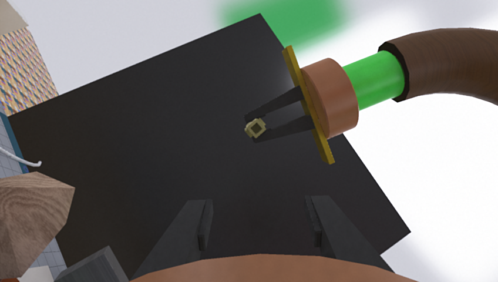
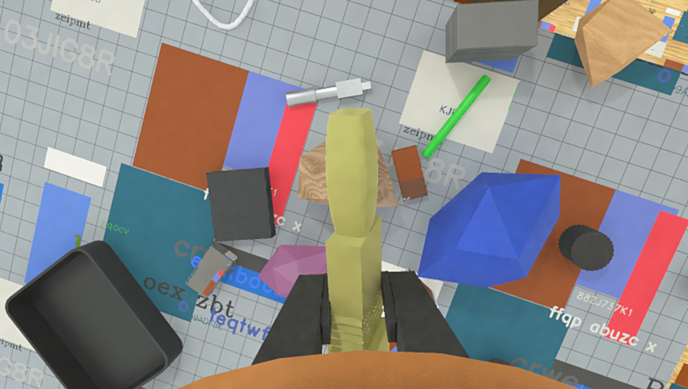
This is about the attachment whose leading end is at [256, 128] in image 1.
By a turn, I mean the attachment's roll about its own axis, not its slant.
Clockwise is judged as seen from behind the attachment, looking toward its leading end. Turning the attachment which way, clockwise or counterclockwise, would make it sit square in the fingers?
Counterclockwise
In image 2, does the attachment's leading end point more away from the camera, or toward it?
Away
